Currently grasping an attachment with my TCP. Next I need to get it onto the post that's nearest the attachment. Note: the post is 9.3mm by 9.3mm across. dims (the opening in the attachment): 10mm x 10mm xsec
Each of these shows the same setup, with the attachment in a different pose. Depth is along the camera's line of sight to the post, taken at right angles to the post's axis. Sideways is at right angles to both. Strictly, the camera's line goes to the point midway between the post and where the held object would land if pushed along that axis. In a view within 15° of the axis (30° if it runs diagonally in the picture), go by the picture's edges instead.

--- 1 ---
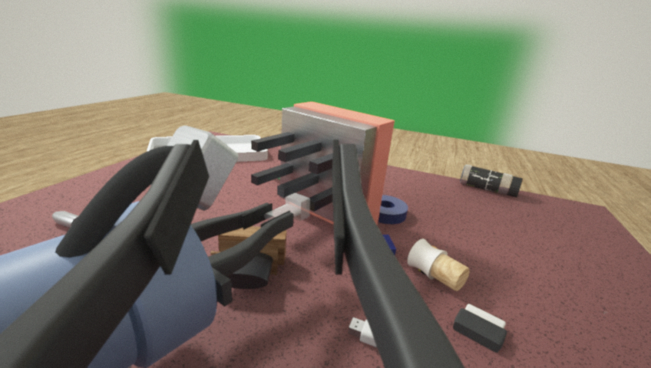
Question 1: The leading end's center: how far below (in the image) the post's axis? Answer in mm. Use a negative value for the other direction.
-3.6
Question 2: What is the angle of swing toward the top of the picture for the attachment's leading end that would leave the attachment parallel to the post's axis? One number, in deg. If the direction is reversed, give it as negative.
0
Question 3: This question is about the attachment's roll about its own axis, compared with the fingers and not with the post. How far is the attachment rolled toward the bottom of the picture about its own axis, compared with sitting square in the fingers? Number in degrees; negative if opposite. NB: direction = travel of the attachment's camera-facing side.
0
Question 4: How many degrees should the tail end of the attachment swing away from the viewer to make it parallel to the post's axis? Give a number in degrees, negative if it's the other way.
0
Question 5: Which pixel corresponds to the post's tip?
(310, 205)
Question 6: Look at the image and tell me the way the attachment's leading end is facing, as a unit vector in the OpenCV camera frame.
[0.62, -0.26, 0.74]

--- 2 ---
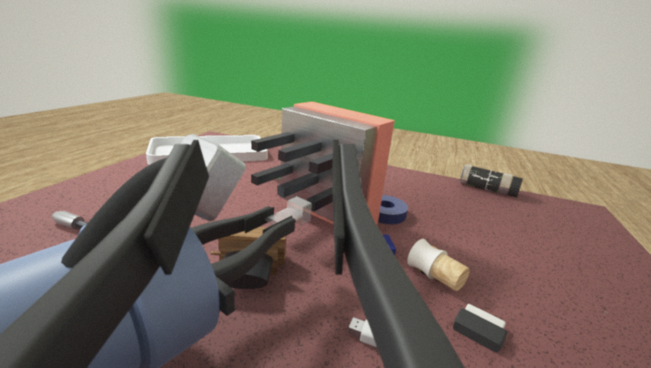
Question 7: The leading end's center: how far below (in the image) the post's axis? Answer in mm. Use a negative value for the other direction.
0.0
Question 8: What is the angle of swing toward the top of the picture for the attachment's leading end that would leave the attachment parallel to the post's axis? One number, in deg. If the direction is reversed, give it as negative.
0
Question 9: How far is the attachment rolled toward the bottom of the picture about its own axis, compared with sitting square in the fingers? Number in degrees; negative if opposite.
0
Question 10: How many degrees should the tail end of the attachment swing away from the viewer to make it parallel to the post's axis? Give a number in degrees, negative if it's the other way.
0
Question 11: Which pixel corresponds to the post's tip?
(310, 205)
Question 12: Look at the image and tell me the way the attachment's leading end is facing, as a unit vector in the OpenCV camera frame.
[0.62, -0.26, 0.74]

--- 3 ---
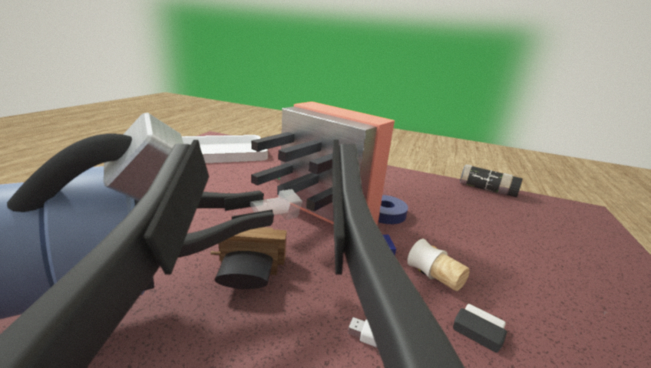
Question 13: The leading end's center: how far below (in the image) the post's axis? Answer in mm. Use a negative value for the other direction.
-7.0
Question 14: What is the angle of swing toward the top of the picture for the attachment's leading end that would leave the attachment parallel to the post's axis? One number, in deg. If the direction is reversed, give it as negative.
13
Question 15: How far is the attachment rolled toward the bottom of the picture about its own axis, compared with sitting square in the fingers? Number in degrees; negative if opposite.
-2
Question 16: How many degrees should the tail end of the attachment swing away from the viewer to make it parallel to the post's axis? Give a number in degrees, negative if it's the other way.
-9
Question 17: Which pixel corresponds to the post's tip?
(310, 205)
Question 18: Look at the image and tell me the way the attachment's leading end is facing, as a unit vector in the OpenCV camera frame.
[0.79, -0.09, 0.61]

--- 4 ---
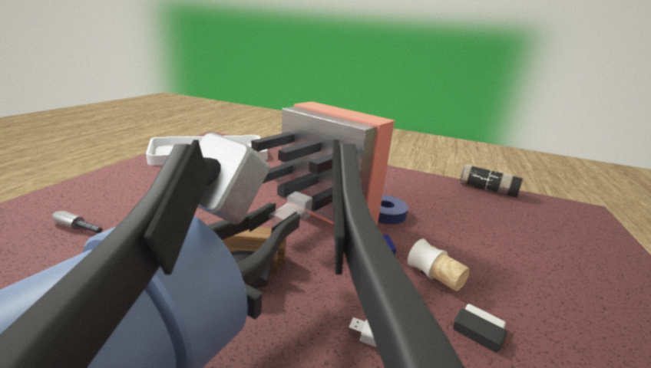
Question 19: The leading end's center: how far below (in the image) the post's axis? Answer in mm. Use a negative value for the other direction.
-4.2
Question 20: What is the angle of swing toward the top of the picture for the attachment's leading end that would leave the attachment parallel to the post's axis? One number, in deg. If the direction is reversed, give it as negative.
-5
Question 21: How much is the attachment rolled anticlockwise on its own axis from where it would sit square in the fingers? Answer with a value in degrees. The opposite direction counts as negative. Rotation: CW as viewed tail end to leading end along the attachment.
0
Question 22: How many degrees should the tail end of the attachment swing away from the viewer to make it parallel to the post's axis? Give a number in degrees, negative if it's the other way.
6
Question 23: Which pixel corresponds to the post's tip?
(310, 205)
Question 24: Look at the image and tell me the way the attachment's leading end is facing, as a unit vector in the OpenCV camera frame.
[0.50, -0.31, 0.81]

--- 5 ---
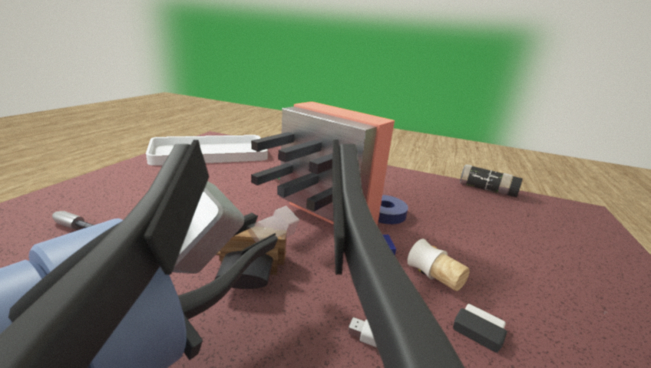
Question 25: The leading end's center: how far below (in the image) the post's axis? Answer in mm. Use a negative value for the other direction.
3.4
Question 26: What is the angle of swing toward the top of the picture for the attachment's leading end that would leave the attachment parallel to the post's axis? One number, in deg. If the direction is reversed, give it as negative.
3
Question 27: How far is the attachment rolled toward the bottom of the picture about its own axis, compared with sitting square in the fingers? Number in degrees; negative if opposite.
0
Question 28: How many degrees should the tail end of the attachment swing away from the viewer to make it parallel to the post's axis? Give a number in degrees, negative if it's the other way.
-4
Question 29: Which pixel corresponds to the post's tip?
(310, 205)
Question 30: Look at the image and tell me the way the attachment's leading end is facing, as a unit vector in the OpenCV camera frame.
[0.69, -0.24, 0.69]

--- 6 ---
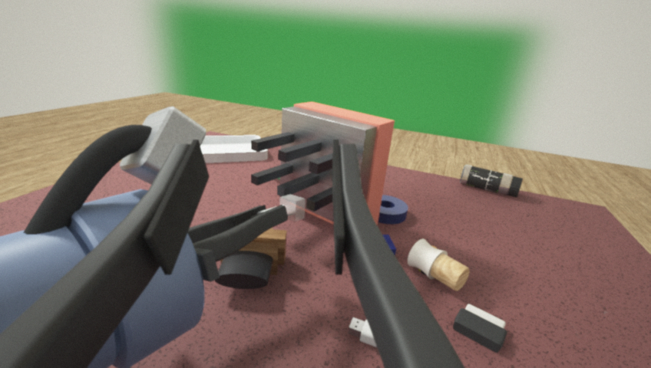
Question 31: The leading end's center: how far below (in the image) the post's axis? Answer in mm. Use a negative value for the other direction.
-4.2
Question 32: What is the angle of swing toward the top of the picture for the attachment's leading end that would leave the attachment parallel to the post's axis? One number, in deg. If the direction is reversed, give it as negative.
5
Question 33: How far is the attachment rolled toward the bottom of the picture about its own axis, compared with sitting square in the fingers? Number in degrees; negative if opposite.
13
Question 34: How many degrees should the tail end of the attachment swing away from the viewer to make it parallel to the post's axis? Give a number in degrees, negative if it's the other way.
4
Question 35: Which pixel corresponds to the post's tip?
(310, 205)
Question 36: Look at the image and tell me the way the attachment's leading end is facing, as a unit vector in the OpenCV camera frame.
[0.61, -0.16, 0.78]
